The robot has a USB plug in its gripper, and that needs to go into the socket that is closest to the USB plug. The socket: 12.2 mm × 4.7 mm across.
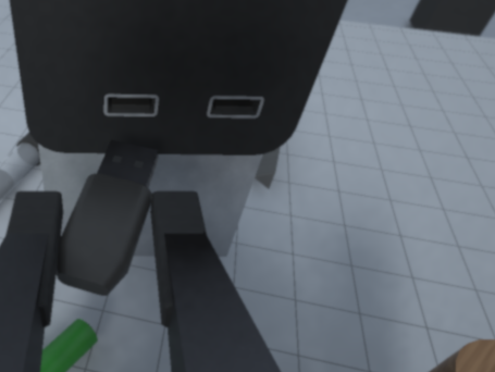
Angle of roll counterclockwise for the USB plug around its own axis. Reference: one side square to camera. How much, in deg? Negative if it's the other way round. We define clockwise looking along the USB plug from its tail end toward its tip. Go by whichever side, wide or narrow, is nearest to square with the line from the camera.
13

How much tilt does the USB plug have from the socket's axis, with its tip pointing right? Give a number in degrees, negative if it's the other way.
20

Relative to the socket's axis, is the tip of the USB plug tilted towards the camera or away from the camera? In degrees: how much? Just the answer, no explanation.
10° towards

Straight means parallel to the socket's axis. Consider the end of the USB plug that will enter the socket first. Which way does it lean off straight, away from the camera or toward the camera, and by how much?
Toward the camera, 10°

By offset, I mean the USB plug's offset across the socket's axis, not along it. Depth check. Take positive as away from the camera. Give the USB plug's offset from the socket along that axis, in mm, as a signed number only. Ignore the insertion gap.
+5.2

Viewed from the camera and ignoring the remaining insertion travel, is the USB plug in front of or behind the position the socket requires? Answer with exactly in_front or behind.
behind

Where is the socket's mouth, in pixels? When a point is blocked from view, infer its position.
[131, 105]

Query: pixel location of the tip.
[134, 150]

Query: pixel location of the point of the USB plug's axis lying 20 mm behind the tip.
[109, 216]

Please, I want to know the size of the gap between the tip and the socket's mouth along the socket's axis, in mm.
11.9

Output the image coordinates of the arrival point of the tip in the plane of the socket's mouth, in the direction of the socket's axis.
[132, 122]

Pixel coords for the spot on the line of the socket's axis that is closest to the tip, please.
[133, 132]
